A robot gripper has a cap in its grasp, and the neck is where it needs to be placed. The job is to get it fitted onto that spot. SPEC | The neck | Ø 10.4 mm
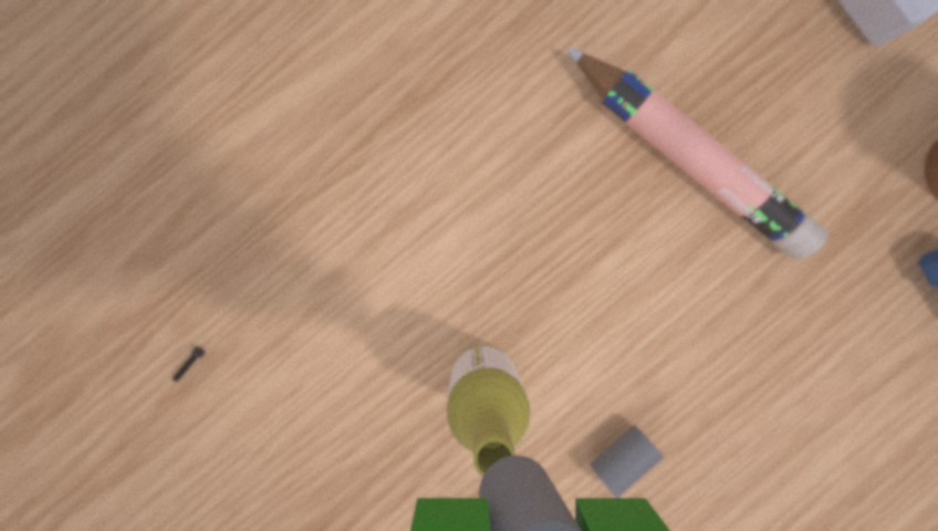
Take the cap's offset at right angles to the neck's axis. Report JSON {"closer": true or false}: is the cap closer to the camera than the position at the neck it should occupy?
{"closer": false}

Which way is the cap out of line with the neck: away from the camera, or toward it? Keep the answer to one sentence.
It is out of line away from the camera.

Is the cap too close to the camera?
No.

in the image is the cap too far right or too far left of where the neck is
too far right

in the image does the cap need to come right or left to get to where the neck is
left

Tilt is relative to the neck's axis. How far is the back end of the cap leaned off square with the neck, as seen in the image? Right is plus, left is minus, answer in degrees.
6°

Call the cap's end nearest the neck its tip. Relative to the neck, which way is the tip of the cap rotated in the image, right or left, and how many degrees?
Left, 6 degrees

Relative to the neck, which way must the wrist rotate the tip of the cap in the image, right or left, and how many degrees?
Right, 6 degrees
